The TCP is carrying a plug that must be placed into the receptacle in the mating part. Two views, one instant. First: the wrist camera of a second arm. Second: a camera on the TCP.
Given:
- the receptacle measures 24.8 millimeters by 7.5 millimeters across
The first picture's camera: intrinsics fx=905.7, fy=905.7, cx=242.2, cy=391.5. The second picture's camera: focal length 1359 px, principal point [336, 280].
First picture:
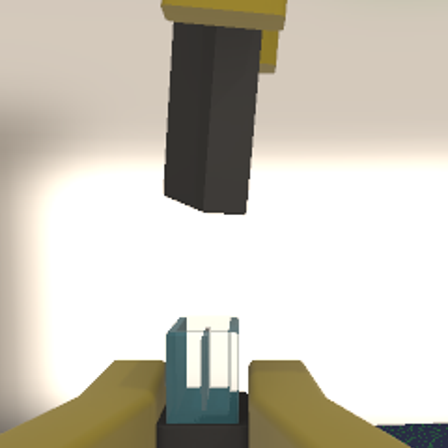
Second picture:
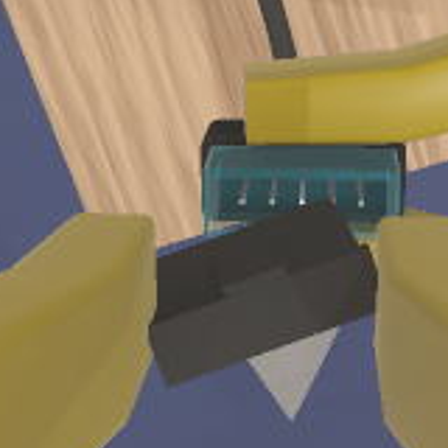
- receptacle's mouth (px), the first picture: [205, 323]
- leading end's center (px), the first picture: [201, 205]
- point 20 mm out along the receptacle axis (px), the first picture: [204, 190]
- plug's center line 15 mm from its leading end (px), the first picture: [209, 105]
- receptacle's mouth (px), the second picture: [301, 205]
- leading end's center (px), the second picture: [249, 251]
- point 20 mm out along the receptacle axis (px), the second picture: [298, 251]
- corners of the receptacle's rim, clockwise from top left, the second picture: [212, 178], [390, 181], [389, 232], [213, 230]
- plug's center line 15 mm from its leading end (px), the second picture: [257, 281]
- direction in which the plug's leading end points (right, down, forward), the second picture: [-0.13, -0.26, 0.96]
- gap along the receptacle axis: 18.1 mm
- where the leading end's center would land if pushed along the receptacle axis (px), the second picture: [256, 210]
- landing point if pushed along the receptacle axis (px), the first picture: [202, 320]

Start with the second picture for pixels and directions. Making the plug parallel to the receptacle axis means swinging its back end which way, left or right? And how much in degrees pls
left, 6 deg

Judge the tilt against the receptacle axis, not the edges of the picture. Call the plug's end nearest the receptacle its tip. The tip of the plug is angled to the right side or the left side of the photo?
It is angled to the left side.

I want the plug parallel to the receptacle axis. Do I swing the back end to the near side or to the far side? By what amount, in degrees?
far side, 6 deg

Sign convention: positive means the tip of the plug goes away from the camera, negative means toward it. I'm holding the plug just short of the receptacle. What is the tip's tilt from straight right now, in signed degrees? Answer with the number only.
6

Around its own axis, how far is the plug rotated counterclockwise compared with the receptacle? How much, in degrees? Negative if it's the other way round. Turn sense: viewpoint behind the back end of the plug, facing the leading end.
19

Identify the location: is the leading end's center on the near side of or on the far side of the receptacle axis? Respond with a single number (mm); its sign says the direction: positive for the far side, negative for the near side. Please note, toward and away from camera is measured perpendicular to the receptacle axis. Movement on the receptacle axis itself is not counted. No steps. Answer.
1.4

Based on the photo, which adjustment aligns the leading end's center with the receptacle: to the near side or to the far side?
near side

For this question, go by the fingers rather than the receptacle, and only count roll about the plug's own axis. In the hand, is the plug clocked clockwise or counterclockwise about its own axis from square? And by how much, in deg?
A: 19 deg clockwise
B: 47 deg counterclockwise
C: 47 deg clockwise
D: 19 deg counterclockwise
D
